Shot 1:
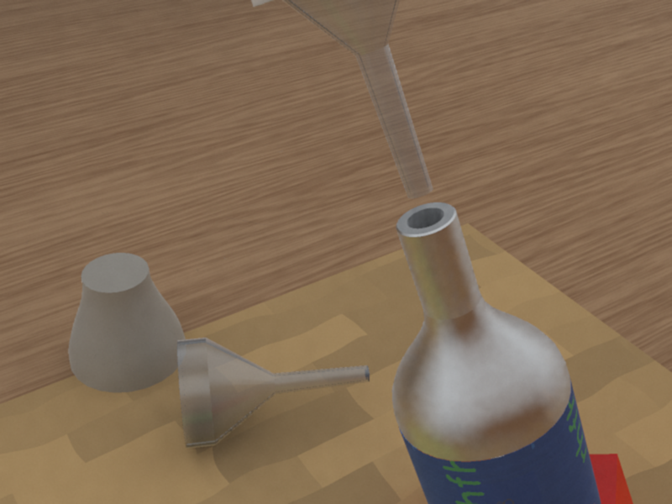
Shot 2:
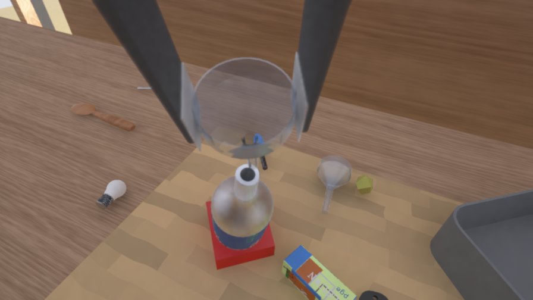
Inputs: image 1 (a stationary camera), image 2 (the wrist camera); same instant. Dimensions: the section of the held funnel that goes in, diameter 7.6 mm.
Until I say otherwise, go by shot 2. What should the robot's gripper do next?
Swing the held funnel's back end 6 deg right and 8 deg to the far side, pivoting on its tip. Shift the held funnel 2 mm left and 3 mm to the near side. Then guide it straight in.
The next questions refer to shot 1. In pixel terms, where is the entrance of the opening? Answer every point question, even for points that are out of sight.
x=425, y=218
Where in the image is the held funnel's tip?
x=420, y=192
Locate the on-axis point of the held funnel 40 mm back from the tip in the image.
x=363, y=25
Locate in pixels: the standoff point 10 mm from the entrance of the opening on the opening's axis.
x=414, y=182
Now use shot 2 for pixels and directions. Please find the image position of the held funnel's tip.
x=253, y=164
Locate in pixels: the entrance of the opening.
x=247, y=174
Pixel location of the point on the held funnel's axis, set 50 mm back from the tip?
x=247, y=122
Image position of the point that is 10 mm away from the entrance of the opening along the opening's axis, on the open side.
x=249, y=167
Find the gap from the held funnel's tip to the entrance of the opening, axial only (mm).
9 mm
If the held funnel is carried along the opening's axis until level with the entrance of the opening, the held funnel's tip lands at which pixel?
x=252, y=170
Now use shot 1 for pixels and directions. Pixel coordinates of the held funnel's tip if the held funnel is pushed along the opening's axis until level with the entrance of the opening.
x=430, y=224
